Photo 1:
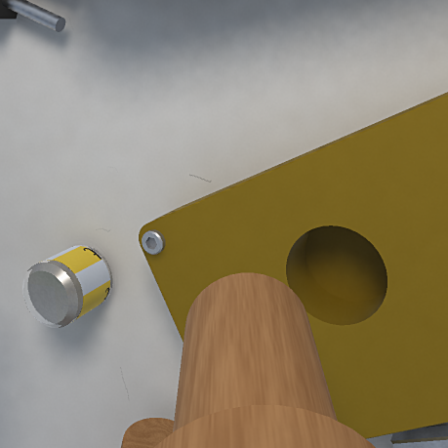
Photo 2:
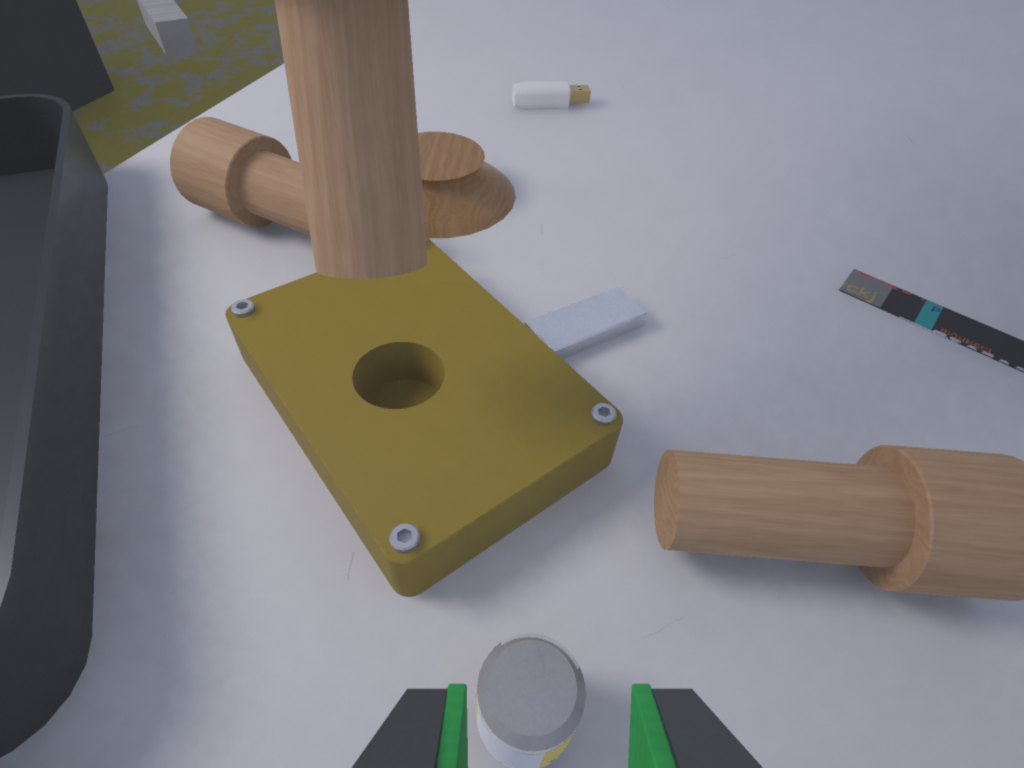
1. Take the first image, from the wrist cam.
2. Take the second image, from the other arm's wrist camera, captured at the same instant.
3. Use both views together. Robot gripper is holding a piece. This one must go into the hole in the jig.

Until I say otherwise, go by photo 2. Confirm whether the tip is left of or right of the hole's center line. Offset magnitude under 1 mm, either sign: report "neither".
left
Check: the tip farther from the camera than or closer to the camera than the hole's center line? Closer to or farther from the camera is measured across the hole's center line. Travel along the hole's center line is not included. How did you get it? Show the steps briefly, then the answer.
Photo 2: tip at [372, 265], hole at [398, 373]
Photo 1: tip at [247, 331], hole at [335, 275]
Let g be the gap along the axis, d the offset away from photo 2's camera, and s the offset to the right in photo 2
s ≈ -2.6 mm
In photo 2 it looks 24.9 mm out along the axis: 0.68 g + 0.73 d + 0.01 s = 24.9
In photo 1 it looks 19.4 mm out along the axis: 0.42 g - 0.53 d + 0.74 s = 19.4
Solving: g = 43.1 mm, d = -6.0 mm
Final answer: closer
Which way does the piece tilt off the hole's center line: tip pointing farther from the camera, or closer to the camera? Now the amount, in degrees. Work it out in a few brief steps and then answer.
If it were straight, the piece would be seen about 53° from end-on
It's seen about 77° from end-on
Its tail end leans 77 - 53 = 24° farther from the camera, so its tip points closer to the camera
Final answer: 24° closer
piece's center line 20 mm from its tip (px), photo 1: [251, 385]
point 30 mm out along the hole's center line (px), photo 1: [298, 322]
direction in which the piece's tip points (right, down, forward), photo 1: [0.00, -0.20, 0.98]
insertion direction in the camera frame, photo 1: [0.41, -0.17, 0.90]
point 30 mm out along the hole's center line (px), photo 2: [387, 291]
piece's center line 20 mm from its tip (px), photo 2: [361, 170]
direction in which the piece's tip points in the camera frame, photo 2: [0.02, 0.91, 0.41]
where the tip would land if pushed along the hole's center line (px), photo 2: [391, 391]
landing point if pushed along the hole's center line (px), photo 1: [311, 263]
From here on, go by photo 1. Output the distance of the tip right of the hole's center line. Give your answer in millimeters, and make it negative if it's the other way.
-6.3
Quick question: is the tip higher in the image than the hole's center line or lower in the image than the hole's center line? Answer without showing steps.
higher
